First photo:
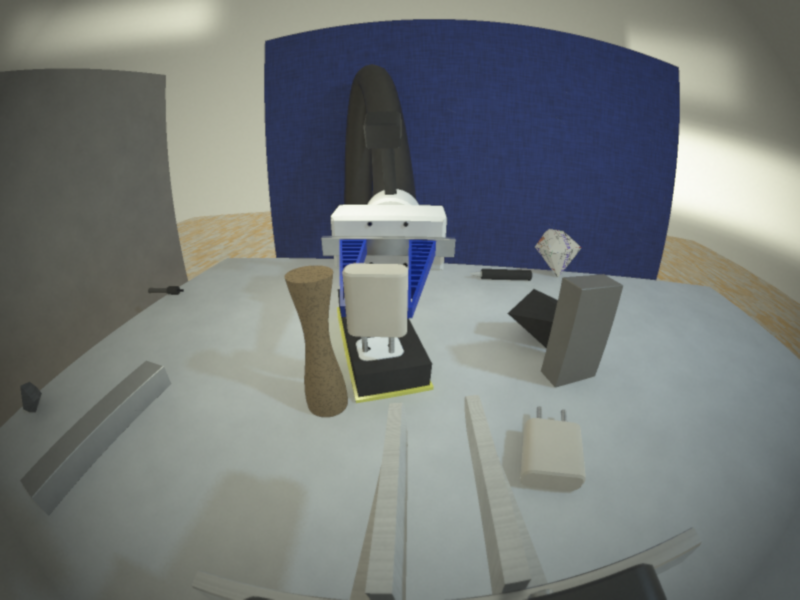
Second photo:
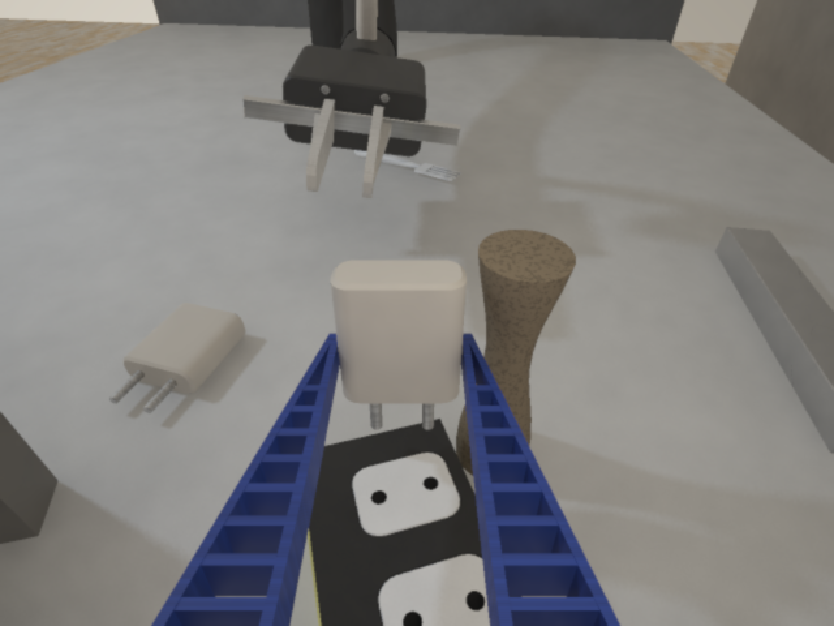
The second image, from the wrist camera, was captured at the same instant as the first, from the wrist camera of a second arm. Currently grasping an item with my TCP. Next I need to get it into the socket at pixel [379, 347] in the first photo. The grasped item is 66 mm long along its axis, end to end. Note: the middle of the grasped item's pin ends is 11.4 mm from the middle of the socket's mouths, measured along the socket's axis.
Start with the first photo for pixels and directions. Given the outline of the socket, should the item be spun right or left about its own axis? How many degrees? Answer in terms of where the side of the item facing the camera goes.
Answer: right, 17°

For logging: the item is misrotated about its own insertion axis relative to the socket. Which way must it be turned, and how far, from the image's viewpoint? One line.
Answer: counterclockwise 17 degrees

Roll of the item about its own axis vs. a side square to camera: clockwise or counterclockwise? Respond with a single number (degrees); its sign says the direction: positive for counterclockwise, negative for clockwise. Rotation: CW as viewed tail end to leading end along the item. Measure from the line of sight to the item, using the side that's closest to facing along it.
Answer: -7

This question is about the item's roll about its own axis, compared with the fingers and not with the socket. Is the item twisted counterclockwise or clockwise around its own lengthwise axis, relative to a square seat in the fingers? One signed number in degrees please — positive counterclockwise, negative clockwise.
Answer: 0

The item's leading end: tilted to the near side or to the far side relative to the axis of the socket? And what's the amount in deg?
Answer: far side, 1°

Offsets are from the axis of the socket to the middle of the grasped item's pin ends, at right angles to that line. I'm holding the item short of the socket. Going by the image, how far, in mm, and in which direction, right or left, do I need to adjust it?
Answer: 0.8 mm, right

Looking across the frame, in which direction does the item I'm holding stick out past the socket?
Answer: To the left.

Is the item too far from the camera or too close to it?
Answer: Too close to the camera, by 19.4 mm.

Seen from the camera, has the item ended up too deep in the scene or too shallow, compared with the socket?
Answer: Too shallow
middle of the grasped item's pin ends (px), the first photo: (378, 351)
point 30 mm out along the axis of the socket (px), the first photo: (378, 315)
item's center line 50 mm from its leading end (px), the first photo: (376, 291)
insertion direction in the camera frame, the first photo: [-0.02, 0.86, 0.51]
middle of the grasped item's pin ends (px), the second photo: (402, 426)
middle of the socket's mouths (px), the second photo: (405, 490)
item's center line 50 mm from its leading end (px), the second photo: (399, 315)
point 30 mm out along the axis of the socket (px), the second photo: (402, 432)
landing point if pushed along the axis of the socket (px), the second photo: (403, 446)
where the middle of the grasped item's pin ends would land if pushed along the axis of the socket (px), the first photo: (378, 363)
